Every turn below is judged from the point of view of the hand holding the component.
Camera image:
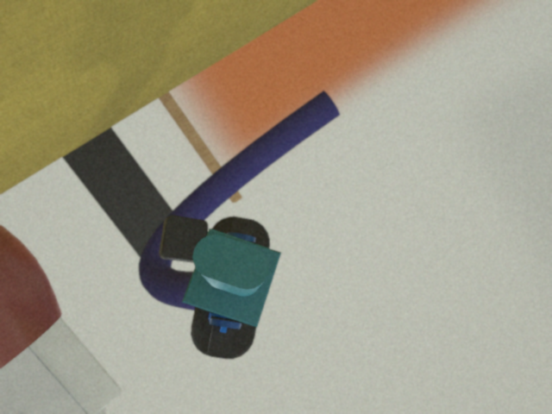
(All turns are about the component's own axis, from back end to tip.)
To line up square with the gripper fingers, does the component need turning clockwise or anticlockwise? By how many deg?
8.9° clockwise
